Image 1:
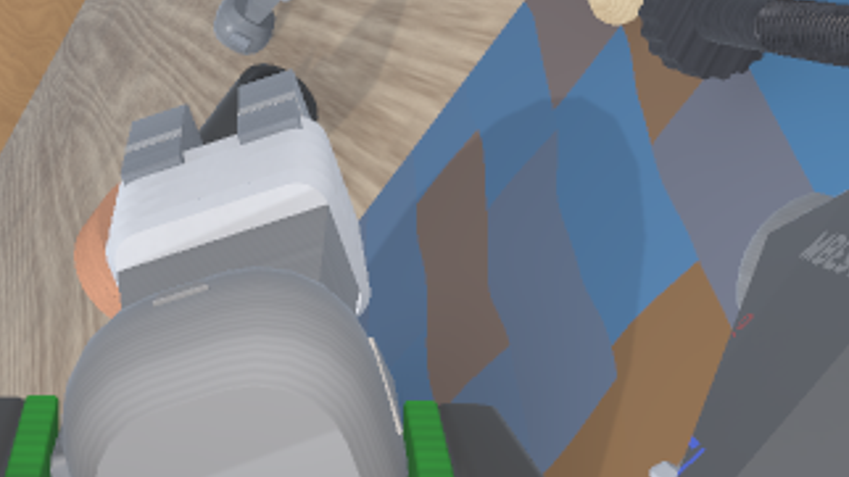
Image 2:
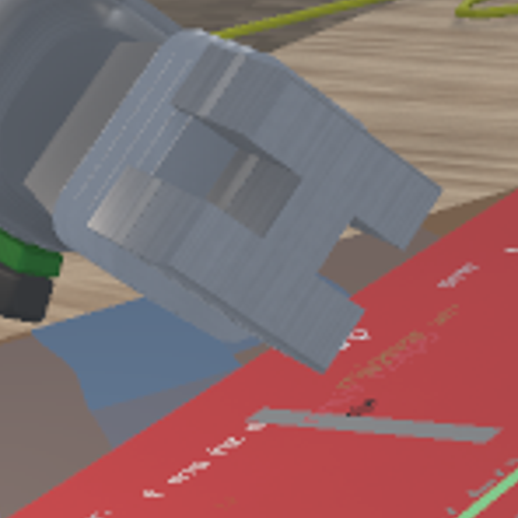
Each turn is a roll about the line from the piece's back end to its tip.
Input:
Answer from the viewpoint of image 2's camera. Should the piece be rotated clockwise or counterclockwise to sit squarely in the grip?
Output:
counterclockwise
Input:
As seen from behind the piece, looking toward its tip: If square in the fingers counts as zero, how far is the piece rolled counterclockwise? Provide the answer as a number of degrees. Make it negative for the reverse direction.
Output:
+20.3
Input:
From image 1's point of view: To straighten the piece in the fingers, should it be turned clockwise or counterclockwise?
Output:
clockwise
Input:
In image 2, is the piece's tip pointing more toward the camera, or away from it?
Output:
toward
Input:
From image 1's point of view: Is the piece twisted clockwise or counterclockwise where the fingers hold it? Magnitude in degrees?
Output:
counterclockwise, 20.3°
